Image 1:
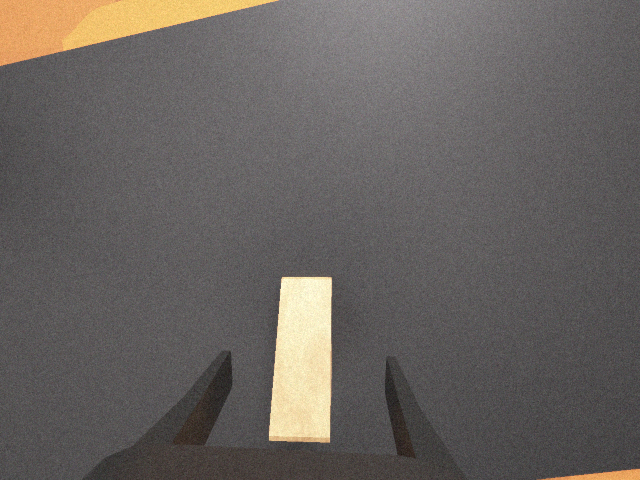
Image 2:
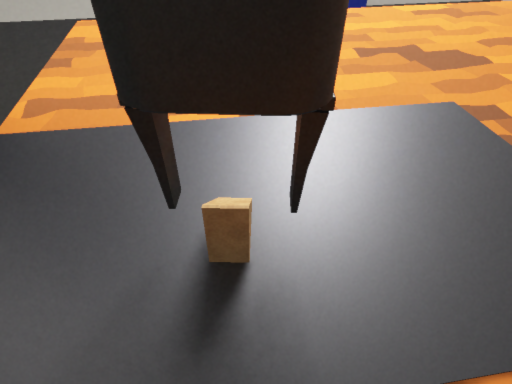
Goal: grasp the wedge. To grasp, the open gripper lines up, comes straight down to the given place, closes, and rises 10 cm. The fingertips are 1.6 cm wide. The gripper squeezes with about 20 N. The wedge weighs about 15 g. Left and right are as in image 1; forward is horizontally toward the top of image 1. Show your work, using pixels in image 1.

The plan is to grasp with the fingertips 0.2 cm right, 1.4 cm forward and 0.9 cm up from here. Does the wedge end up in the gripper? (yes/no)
Open fingertips: (228, 348) and (396, 353)
Their height above the table: 3.6 cm
Way in: clear.
Between the pads: nothing. They close 1.4 cm short of it.
Answer: no
